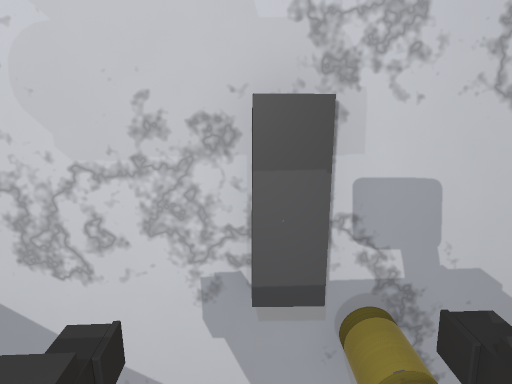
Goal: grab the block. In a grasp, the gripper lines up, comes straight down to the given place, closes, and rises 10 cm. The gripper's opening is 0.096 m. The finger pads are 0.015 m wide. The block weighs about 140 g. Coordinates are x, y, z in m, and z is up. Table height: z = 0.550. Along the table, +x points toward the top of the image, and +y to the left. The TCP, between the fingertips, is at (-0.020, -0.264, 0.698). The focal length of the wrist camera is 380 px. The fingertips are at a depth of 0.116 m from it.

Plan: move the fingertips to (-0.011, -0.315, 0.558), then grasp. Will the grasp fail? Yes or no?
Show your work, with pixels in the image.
Open fingertips: (265, 197) and (409, 193)
Their height above the table: 0.008 m
Way in: a finger hits the block at (263, 192).
Answer: Yes

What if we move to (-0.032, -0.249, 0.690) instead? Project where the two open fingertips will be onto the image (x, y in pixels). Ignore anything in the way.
(85, 360) and (375, 349)
